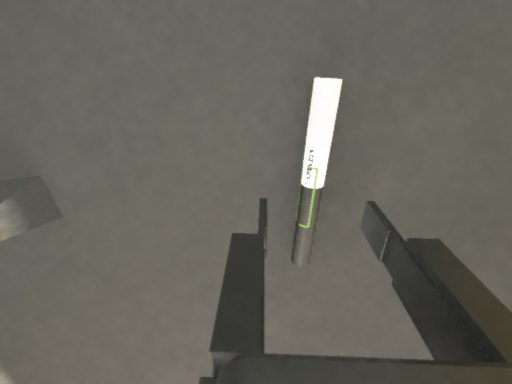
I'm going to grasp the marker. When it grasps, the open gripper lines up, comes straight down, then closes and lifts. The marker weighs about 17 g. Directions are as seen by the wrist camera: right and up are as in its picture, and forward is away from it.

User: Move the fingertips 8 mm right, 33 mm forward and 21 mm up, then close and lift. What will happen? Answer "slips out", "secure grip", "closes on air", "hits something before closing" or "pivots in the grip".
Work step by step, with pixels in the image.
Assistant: Open fingertips: (276, 179) and (355, 181)
Their height above the table: 8 mm
Way in: clear.
The fingers overlap it by 8 mm from their tips.
Width at the pads: 15 mm
Once gripped, the pads press on it head-on.
Weight: about 17 g
Center of mass: (311, 184), 3 mm horizontally from the middle of where it's gripped
The pads can hold that.
Answer: secure grip
